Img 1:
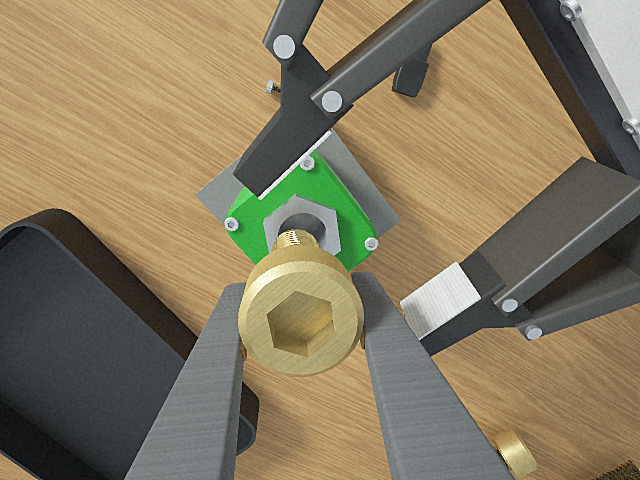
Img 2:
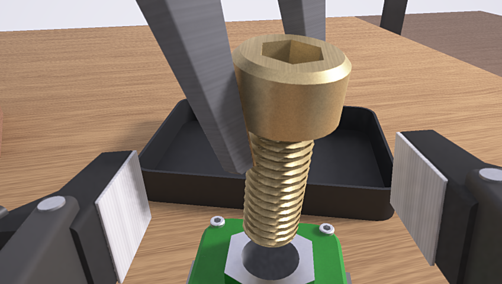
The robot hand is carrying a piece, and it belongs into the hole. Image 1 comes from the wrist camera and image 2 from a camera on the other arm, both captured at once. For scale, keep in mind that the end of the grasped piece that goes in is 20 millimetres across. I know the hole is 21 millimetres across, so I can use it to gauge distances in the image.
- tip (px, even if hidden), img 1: x=295, y=252
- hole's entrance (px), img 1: x=302, y=236
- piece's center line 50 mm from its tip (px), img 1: x=300, y=300
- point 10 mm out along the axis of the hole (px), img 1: x=303, y=244
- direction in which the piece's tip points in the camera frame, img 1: [-0.08, -0.24, 0.97]
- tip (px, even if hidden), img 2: x=270, y=226
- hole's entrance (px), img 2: x=270, y=256
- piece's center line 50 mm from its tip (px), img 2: x=285, y=103
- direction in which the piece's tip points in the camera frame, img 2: [-0.06, 0.82, 0.56]
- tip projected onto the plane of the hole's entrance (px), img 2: x=269, y=246
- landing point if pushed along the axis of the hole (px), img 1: x=295, y=244
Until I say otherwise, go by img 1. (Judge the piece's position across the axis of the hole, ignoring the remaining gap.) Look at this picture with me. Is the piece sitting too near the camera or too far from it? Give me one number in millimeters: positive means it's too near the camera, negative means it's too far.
-3.2 mm
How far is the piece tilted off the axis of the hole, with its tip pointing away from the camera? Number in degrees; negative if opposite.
5
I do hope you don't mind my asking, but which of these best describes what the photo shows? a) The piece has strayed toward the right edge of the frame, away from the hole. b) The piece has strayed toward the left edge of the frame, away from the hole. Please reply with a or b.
b
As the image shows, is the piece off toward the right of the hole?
No
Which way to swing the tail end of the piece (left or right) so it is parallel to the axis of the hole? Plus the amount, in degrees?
left, 1°
